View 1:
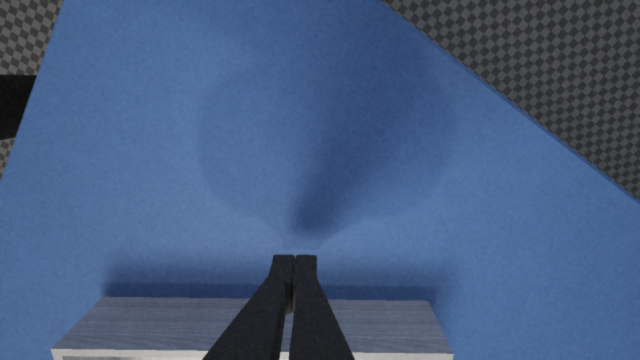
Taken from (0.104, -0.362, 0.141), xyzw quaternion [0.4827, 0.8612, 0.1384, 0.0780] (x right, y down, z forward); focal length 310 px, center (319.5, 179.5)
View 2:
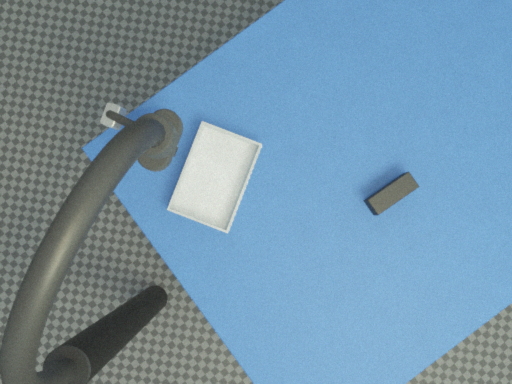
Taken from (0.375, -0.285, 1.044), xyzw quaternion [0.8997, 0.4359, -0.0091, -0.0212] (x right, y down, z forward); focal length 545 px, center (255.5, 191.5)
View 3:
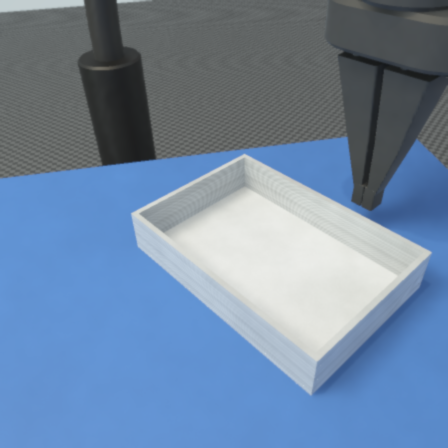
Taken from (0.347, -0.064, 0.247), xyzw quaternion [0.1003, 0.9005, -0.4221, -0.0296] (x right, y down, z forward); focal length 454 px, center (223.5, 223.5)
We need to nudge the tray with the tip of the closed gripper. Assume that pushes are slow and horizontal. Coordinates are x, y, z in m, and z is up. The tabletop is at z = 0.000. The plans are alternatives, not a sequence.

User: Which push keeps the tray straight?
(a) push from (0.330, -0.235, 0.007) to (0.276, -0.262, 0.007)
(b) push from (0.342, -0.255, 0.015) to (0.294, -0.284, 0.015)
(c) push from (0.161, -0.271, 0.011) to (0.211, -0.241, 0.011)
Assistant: (b)

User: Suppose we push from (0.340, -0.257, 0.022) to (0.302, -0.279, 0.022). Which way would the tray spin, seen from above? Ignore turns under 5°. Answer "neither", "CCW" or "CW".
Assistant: neither

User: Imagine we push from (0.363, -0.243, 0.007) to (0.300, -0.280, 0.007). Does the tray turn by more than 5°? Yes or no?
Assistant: No

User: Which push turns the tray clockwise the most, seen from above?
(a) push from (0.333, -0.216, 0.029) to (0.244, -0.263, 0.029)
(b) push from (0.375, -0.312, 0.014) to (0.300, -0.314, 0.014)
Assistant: (b)

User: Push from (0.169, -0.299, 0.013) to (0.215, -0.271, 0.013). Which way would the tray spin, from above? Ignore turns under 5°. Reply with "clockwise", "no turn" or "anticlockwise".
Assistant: clockwise

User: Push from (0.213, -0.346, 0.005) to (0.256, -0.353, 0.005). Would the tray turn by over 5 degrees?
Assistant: Yes

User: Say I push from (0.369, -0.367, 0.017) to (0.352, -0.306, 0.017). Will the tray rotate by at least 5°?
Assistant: Yes.

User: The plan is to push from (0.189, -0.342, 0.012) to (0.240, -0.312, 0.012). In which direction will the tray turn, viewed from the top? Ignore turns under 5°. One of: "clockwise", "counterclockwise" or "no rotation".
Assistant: no rotation

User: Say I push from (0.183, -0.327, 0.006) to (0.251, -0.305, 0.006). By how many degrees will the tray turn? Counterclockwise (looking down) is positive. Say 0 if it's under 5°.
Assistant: 0

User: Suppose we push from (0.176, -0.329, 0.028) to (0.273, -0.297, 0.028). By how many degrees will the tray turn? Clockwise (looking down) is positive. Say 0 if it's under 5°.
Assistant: 0

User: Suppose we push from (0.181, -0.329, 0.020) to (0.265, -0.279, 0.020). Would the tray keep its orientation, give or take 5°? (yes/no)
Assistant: no

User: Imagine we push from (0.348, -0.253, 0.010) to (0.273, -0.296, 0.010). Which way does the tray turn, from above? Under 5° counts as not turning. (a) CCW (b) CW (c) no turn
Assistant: c
